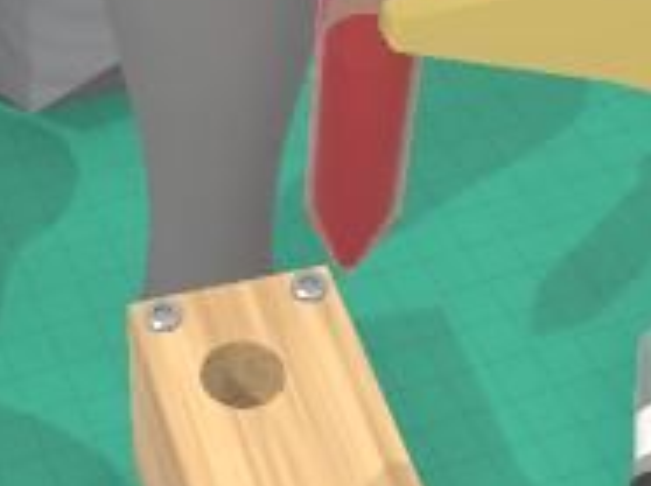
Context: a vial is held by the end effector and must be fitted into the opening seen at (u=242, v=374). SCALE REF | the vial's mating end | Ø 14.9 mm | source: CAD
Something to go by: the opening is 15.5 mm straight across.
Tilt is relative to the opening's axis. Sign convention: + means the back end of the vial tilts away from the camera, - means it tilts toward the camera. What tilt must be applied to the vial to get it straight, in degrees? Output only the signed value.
-2
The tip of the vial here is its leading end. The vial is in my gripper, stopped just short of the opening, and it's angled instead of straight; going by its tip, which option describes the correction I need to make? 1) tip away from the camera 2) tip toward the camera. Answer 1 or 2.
1
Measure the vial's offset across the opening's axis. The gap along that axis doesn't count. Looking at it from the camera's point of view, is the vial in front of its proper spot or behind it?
front
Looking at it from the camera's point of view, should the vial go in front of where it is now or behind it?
behind
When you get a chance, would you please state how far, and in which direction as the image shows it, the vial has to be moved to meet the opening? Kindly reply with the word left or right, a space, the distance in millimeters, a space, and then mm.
left 16 mm
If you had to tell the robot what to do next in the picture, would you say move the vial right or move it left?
I'd say move it left.
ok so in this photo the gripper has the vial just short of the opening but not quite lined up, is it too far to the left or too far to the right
too far to the right
